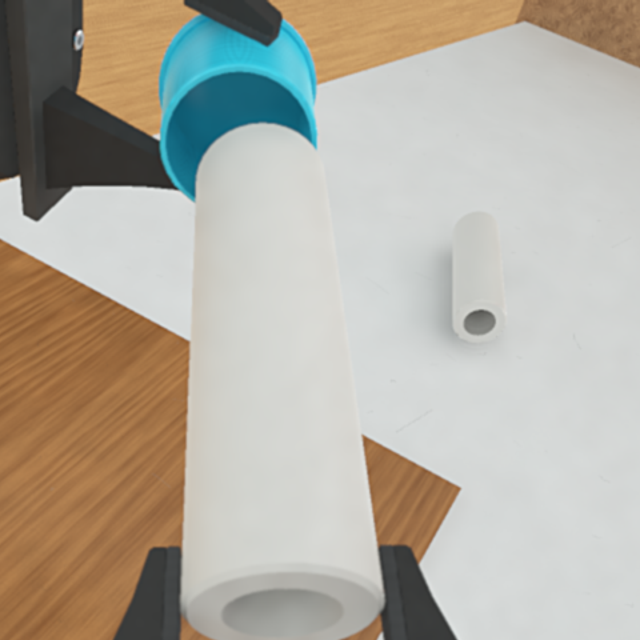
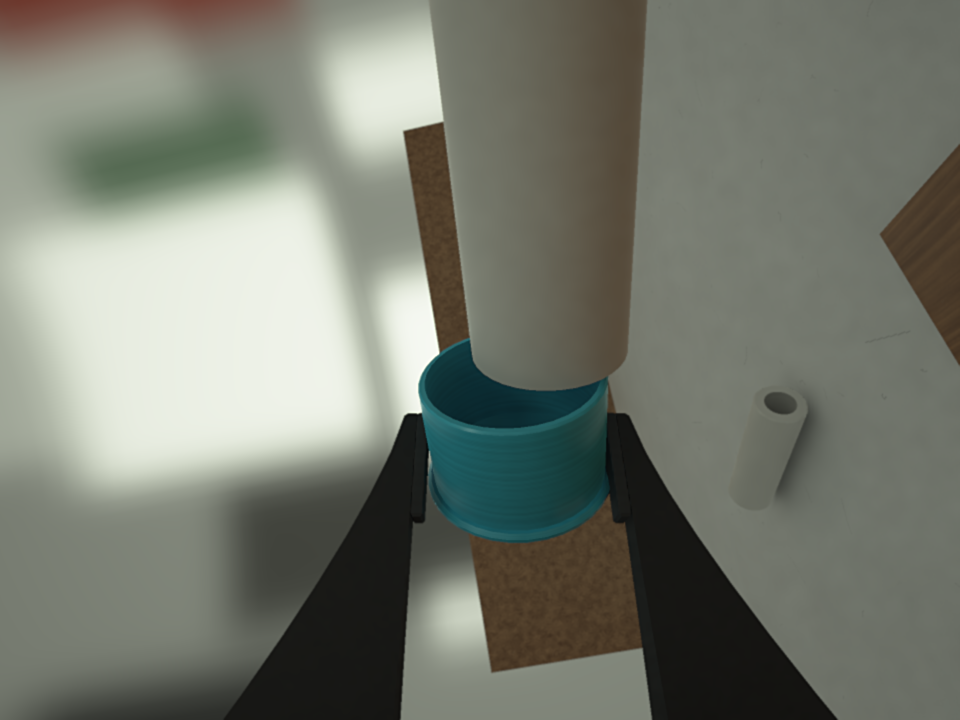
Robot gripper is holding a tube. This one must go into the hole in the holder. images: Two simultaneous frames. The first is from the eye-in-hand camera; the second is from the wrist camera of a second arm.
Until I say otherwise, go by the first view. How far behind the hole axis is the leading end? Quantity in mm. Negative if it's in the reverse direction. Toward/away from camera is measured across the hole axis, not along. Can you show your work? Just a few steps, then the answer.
The first view: leading end at [260, 186], hole at [238, 147]
The second view: leading end at [548, 346], hole at [511, 373]
Let g be the gap along the axis, d the offset away from the first view's camera, and s the offset to the right in the first view
s ≈ 4.8 mm
In the first view it looks 8.5 mm out along the axis: 0.51 g + 0.86 d - 0.02 s = 8.5
In the second view it looks 4.7 mm out along the axis: 0.84 g + 0.14 d + 0.52 s = 4.7
Solving: g = 1.1 mm, d = 9.4 mm
Answer: +9.4
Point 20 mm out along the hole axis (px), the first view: [239, 200]
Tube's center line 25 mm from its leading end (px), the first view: [264, 254]
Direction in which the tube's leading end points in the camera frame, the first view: [-0.01, -0.83, 0.56]
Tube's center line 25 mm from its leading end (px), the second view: [544, 224]
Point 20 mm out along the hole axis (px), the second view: [503, 275]
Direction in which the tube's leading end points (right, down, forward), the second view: [0.10, 0.85, 0.51]
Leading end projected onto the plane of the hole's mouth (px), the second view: [548, 351]
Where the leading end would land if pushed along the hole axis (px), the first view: [260, 184]

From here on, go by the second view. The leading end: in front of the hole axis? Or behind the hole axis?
Behind
